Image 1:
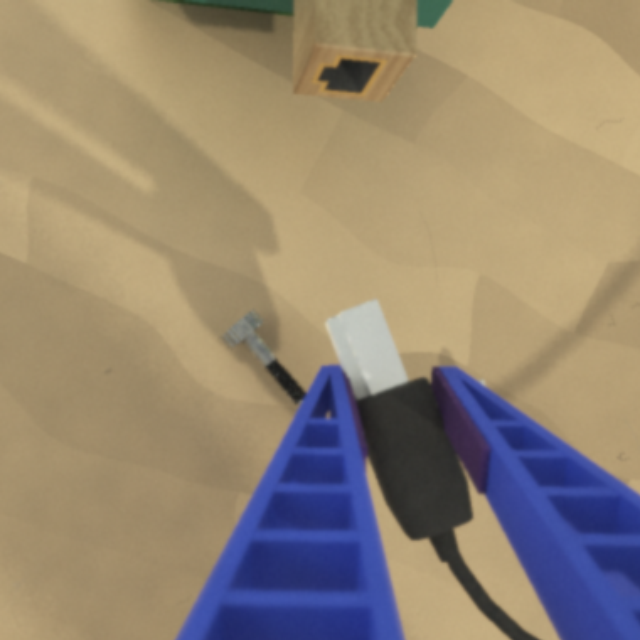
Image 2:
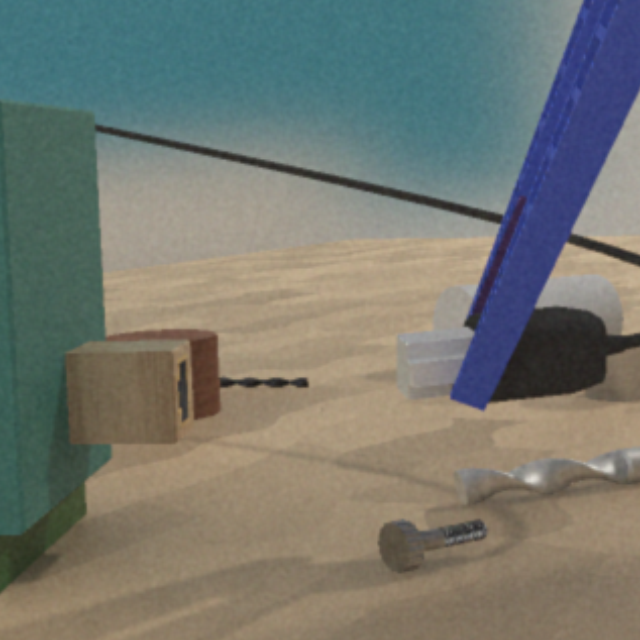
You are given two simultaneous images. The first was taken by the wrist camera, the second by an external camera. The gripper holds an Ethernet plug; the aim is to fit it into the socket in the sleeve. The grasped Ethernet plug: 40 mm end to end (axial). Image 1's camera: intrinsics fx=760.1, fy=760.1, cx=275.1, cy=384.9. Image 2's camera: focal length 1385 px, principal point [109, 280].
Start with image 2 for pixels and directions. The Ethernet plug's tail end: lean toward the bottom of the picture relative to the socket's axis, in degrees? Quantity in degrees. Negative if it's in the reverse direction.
-5
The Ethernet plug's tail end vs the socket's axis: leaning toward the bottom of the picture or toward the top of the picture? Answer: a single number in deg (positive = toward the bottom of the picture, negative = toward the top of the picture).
-5
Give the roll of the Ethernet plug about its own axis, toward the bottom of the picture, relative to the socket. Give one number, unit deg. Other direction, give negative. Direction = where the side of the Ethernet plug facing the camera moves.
11
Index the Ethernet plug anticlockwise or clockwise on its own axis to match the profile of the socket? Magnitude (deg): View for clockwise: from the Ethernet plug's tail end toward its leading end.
clockwise, 11°
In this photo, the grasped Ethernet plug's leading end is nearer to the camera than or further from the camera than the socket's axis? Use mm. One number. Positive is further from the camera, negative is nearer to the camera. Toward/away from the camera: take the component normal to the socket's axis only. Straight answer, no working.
-1.0
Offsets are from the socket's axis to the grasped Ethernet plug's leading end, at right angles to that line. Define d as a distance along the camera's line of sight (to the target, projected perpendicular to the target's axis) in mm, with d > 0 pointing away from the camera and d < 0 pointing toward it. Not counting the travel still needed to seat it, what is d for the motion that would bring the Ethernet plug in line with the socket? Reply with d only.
1.0
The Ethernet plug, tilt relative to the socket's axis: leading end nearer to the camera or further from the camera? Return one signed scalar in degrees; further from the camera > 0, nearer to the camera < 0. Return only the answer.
-21
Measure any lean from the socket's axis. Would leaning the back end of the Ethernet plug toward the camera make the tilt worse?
No
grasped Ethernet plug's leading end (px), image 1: [354, 310]
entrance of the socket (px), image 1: [351, 76]
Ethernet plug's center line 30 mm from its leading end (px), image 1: [417, 471]
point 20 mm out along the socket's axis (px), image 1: [351, 182]
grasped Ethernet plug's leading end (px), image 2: [402, 367]
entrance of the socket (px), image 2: [183, 390]
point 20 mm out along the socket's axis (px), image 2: [280, 389]
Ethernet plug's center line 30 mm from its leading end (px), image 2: [546, 351]
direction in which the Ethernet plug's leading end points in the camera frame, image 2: [-0.99, 0.10, -0.11]
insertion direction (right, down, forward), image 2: [-0.97, 0.03, 0.25]
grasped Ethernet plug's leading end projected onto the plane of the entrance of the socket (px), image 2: [182, 370]
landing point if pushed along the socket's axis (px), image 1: [355, 64]
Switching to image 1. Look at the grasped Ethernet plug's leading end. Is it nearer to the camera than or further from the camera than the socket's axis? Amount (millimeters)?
nearer, 4.2 mm
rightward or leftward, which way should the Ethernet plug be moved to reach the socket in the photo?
leftward
